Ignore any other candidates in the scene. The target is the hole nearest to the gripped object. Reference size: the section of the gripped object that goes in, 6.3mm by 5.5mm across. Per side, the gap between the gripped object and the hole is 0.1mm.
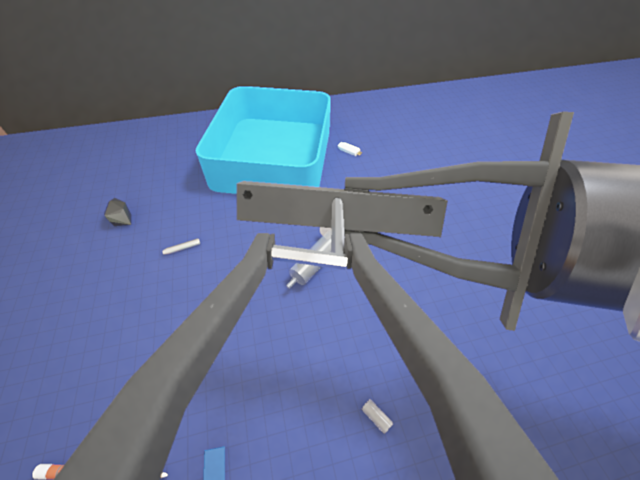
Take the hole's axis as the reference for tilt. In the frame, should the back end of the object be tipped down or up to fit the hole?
up

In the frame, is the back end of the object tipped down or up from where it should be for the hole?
down

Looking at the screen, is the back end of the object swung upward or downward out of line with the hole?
downward
